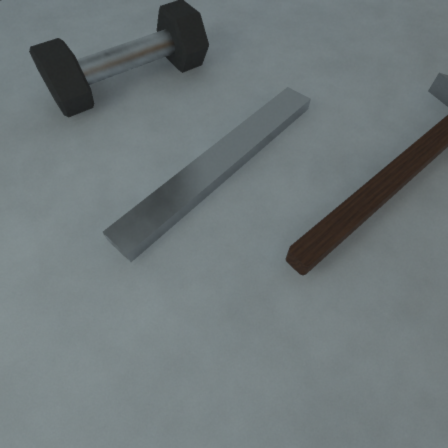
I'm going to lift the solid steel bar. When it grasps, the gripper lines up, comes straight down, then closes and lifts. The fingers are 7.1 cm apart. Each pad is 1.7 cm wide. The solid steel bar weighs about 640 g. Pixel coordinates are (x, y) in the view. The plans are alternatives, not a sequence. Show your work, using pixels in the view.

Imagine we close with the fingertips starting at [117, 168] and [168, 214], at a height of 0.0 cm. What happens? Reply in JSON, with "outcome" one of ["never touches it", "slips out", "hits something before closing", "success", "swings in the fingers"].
Way in: a finger hits the solid steel bar at [174, 199].
Answer: {"outcome": "hits something before closing"}

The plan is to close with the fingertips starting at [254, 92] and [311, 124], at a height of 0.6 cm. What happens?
Way in: clear.
The fingers overlap it by 0.6 cm from their tips.
Width at the pads: 2.8 cm
Once gripped, the pads press on it head-on.
Weight: about 640 g
Center of mass: [221, 160], 9.2 cm horizontally from the middle of where it's gripped
That's more twist than the pads can resist.
Answer: It swings in the fingers, since they grip too far from its center of mass.

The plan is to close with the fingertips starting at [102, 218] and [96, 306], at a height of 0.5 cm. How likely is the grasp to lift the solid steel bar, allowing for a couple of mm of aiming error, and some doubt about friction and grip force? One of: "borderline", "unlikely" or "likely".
Way in: clear.
The fingers overlap it by 0.8 cm from their tips.
They only catch its edge, so the first finger pushes it aside.
Answer: unlikely

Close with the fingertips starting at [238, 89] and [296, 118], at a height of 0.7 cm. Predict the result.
Way in: clear.
The fingers overlap it by 0.5 cm from their tips.
Width at the pads: 2.8 cm
Once gripped, the pads press on it head-on.
Weight: about 640 g
Center of mass: [221, 160], 8.6 cm horizontally from the middle of where it's gripped
That's more twist than the pads can resist.
Answer: It swings in the fingers, since they grip too far from its center of mass.

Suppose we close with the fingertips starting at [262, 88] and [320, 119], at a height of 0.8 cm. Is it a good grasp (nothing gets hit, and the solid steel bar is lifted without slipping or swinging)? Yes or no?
Way in: clear.
The fingers overlap it by 0.5 cm from their tips.
Width at the pads: 2.7 cm
Once gripped, the pads press on it head-on.
Weight: about 640 g
Center of mass: [221, 160], 10.2 cm horizontally from the middle of where it's gripped
That's more twist than the pads can resist.
Answer: No
